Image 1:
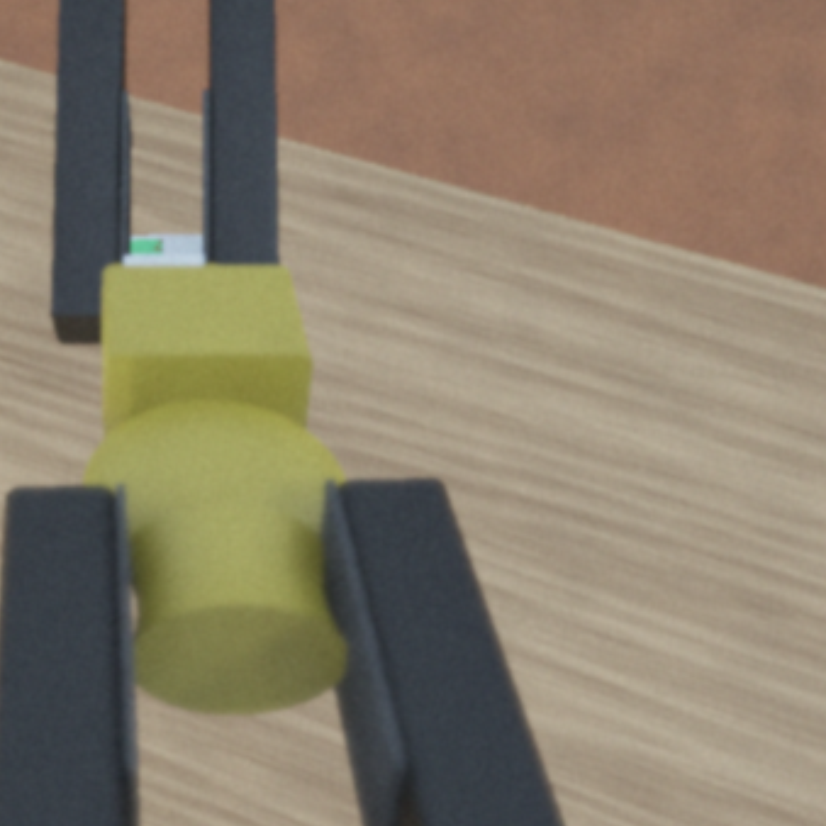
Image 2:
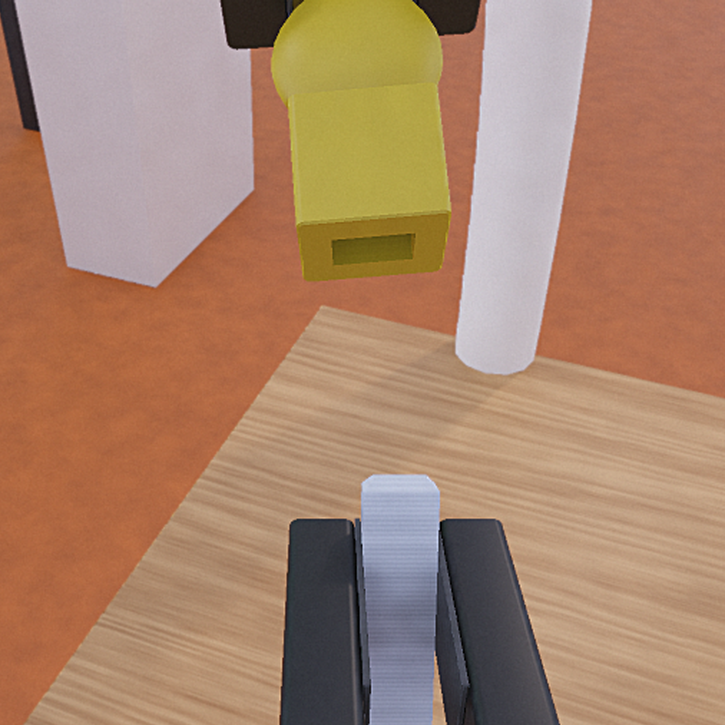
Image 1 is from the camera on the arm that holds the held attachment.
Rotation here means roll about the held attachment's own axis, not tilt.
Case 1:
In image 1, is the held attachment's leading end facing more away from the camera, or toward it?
away
